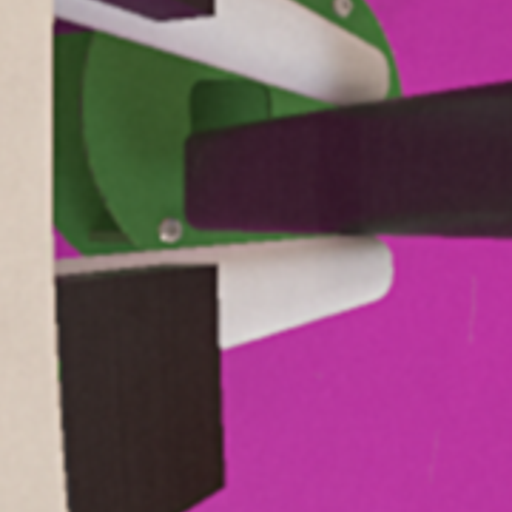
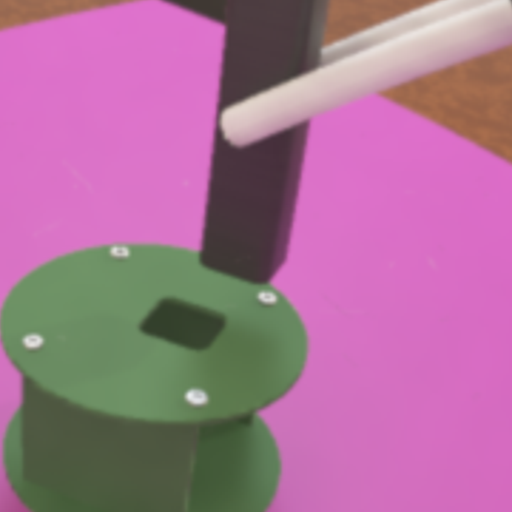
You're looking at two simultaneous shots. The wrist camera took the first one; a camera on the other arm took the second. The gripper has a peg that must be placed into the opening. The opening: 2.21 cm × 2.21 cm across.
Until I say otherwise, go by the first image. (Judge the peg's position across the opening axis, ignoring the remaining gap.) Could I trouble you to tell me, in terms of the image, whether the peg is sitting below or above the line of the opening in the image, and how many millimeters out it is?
Below, 12.5 mm
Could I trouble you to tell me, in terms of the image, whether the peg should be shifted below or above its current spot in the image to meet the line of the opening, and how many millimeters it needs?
Above, 12.5 mm
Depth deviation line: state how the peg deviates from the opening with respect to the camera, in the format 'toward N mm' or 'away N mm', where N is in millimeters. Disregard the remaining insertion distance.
toward 12.6 mm
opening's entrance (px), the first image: (231, 124)
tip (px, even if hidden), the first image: (227, 180)
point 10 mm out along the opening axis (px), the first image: (252, 121)
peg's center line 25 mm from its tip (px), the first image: (285, 176)
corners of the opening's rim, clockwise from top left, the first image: (189, 77), (270, 80), (272, 170), (191, 171)
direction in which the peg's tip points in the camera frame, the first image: [-0.58, -0.01, 0.81]
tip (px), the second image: (243, 260)
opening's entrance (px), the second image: (183, 322)
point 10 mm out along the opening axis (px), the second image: (186, 294)
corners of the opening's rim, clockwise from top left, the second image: (163, 293), (232, 316), (204, 354), (132, 330)
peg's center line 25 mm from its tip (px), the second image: (254, 185)
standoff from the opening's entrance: 18.1 mm
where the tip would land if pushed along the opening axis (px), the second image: (235, 311)
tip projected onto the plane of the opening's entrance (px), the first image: (191, 183)
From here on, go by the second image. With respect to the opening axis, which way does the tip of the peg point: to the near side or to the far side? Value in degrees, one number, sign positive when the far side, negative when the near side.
0
